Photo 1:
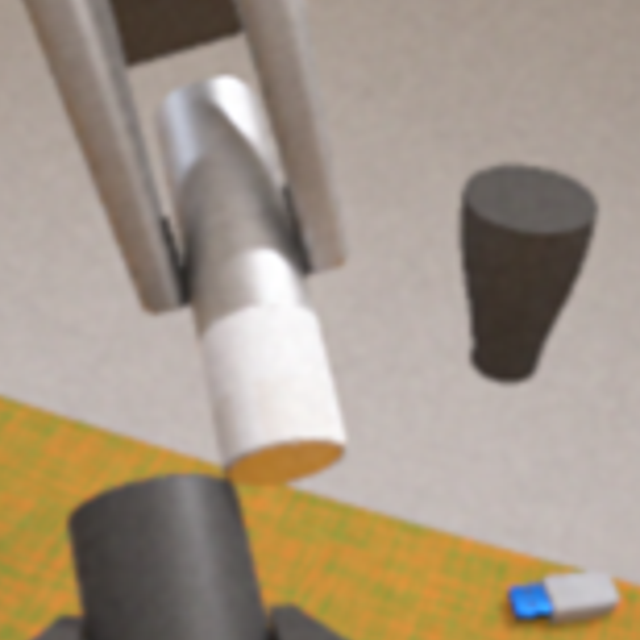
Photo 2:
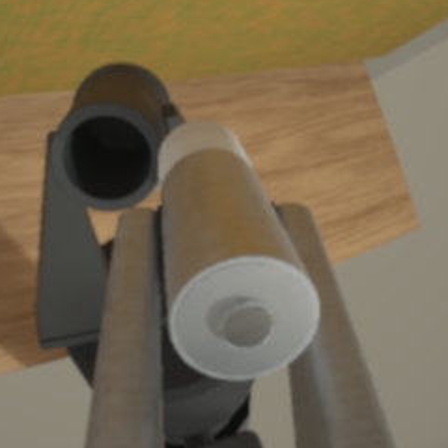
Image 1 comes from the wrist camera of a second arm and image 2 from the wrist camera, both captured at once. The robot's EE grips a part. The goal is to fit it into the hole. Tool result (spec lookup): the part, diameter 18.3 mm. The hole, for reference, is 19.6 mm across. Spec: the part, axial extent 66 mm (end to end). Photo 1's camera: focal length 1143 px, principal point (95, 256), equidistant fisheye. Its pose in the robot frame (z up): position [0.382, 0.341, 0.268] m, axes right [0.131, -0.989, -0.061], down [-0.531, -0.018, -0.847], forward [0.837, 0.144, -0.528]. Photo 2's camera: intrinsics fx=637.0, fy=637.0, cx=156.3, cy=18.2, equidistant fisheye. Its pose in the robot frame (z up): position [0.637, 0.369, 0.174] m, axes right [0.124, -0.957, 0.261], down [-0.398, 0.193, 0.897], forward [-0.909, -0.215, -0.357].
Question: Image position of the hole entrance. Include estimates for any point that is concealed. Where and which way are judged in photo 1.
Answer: (152, 507)

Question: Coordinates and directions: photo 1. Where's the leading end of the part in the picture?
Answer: (285, 464)

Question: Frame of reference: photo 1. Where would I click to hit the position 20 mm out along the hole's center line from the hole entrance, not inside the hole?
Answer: (127, 386)

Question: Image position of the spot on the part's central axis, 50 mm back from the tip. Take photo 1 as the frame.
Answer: (223, 182)

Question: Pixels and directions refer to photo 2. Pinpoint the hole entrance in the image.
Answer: (106, 158)

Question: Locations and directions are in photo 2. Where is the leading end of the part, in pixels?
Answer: (200, 160)

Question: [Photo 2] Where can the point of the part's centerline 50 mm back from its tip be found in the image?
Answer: (230, 267)

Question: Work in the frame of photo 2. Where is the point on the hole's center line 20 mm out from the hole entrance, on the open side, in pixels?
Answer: (96, 191)

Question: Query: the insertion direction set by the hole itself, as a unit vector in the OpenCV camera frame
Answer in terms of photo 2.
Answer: [0.02, -0.09, 1.00]

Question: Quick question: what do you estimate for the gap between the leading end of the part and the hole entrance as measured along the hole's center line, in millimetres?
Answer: 1 mm

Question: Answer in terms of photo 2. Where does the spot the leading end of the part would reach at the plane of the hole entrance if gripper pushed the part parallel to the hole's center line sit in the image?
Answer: (200, 159)

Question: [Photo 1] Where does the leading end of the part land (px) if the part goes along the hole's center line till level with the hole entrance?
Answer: (286, 470)

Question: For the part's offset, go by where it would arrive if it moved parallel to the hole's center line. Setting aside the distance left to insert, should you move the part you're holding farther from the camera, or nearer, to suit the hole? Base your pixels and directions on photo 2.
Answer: Farther

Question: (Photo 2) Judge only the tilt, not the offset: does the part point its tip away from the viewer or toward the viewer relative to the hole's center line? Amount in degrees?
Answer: Away, 0.3 deg
